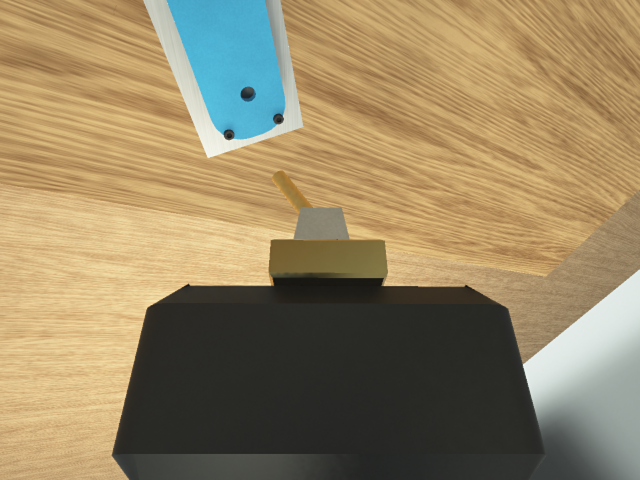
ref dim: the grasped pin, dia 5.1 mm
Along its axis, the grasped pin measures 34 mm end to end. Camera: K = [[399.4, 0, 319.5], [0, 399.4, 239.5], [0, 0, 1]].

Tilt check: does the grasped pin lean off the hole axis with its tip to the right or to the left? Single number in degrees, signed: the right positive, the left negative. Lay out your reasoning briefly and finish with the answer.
Tip at (278,176)
10 mm back along its center line: (293,195)
If it were straight, that would be at (287,193)
The difference has a component of 4.8 px to the right
At about 3.03 px/mm, that's 4.8 / 3.03 = 1.6 mm
Its rear end leans asin(1.6 / 10) = 9° that way, so its tip points to the left
Answer: -9

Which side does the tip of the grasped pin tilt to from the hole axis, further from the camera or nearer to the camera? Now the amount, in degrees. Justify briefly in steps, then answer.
If it were straight, the grasped pin would be seen about 38° from end-on
It's seen about 54° from end-on
Its rear end leans 54 - 38 = 16° further from the camera, so its tip points nearer to the camera
Answer: nearer, 16°
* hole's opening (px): (248,94)
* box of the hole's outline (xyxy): [240, 86, 255, 101]
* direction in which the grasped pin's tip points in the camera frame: [-0.56, -0.71, 0.43]
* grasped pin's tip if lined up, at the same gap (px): (291,171)
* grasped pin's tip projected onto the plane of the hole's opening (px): (237,97)
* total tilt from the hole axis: 18°
